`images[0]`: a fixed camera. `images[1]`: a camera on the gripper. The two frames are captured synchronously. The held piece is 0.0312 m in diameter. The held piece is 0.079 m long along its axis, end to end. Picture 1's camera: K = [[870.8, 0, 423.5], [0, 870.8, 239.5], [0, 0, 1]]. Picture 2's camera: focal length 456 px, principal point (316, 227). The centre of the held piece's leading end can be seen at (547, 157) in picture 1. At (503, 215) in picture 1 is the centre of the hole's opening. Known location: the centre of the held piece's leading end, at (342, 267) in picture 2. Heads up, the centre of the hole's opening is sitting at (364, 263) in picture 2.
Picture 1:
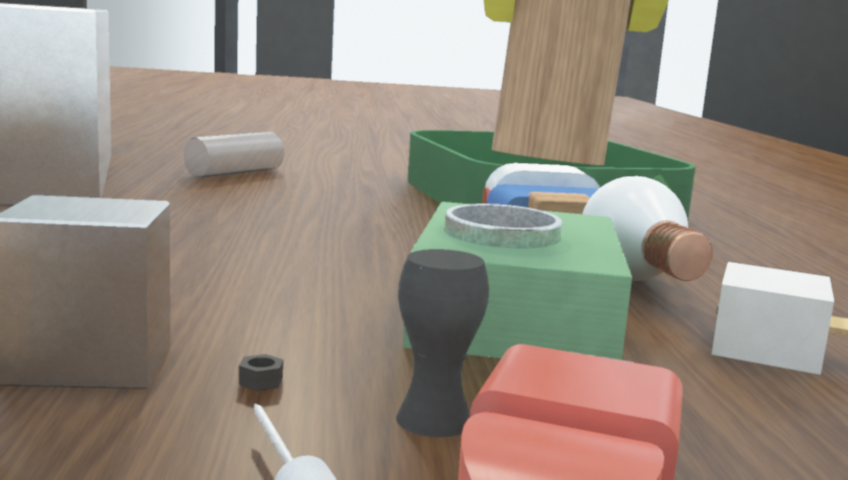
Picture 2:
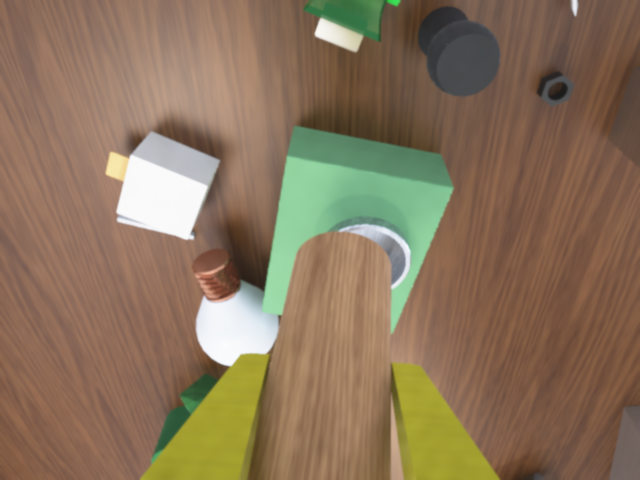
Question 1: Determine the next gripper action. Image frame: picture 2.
Swing the held piece's back end 4° to the right and 5° toward the viewer, pivoting on its tip. Move the held piece 0.0075 m to the right and 0.0153 m away from the viewer. Then slide it straight in.
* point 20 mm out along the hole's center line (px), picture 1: (509, 149)
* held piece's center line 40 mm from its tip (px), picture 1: (569, 10)
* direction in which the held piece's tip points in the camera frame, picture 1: [-0.13, 0.98, 0.14]
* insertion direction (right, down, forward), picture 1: [-0.06, 0.97, 0.24]
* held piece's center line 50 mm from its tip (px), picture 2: (325, 416)
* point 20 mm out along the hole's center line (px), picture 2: (365, 300)
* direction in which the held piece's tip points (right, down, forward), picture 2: [0.13, -0.64, 0.75]
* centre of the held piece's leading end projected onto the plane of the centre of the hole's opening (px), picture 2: (342, 230)
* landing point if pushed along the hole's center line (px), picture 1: (540, 228)

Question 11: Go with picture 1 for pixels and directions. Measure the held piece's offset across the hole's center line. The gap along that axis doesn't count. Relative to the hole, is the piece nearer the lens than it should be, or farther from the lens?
Nearer
